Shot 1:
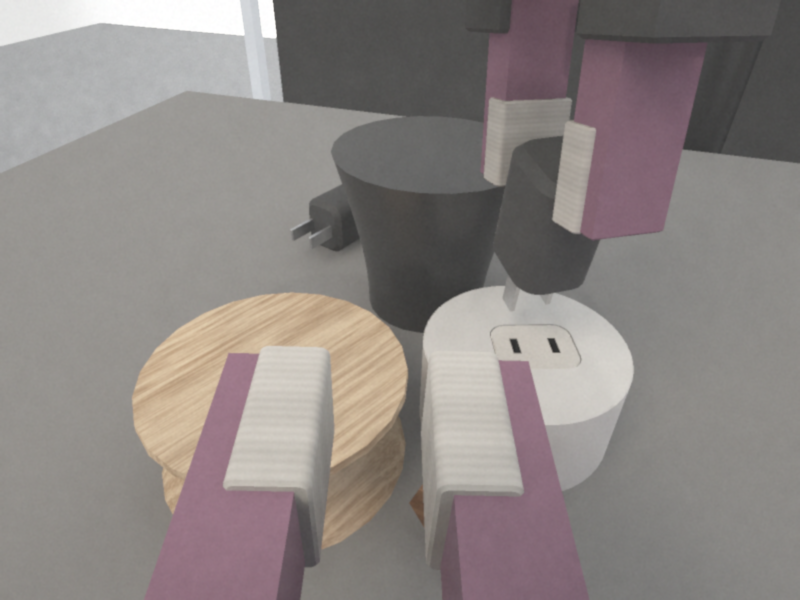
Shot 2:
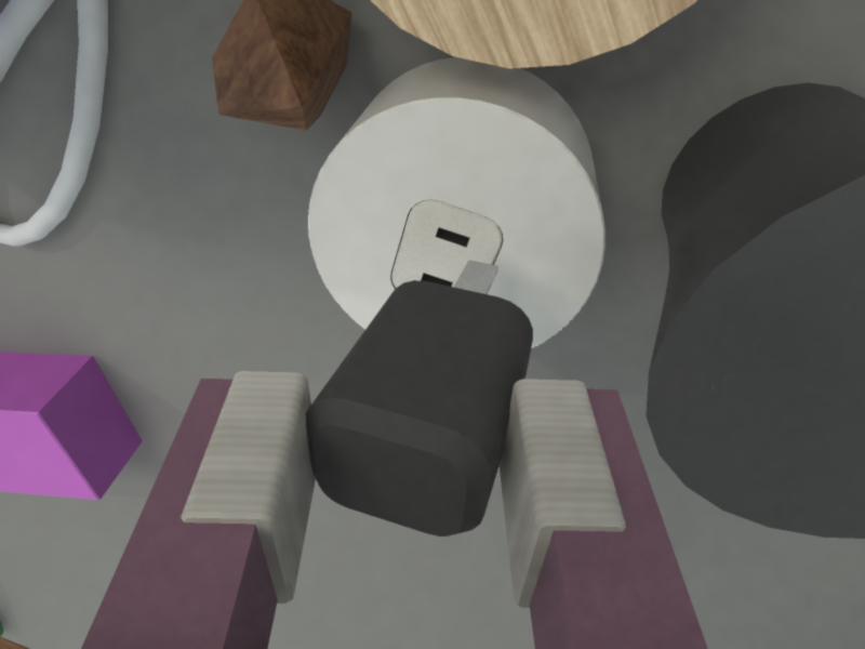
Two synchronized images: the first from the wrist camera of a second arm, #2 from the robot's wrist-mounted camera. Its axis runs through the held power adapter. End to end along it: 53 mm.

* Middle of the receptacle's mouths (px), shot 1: (534, 345)
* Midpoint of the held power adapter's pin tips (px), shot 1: (525, 301)
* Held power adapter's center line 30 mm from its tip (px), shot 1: (546, 230)
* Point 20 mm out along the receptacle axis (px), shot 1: (545, 296)
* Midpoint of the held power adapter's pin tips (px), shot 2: (480, 290)
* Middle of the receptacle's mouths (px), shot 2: (444, 260)
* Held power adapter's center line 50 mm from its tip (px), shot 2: (395, 466)
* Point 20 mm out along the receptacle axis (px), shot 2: (431, 311)
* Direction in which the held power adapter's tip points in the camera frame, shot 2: [0.31, -0.55, 0.77]
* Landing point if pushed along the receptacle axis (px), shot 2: (484, 263)
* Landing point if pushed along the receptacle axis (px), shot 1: (520, 328)
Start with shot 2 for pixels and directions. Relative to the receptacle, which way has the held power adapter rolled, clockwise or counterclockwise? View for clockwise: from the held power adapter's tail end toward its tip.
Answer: Counterclockwise
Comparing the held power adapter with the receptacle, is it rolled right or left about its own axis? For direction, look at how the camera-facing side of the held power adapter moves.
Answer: Left
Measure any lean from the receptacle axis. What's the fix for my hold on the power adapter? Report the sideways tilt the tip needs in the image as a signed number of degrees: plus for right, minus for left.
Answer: -10°
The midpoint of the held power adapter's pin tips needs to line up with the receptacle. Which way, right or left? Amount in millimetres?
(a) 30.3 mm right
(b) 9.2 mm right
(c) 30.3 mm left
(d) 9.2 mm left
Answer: d
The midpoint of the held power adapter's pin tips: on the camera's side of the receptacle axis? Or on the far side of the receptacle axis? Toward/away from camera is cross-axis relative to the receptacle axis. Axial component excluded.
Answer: Camera's side
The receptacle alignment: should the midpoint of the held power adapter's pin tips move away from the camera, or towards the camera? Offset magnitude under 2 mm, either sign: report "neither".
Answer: neither
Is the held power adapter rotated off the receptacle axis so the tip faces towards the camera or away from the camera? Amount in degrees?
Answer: Away, 1 degree
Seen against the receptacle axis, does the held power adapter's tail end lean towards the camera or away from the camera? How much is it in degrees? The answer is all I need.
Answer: Towards, 1 degree
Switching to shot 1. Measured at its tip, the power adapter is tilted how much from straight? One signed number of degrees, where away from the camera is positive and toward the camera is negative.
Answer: +9°
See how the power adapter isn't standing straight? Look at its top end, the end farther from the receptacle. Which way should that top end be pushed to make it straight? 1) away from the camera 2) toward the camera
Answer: 1
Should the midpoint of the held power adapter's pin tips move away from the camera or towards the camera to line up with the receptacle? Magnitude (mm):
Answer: Towards, 7.5 mm
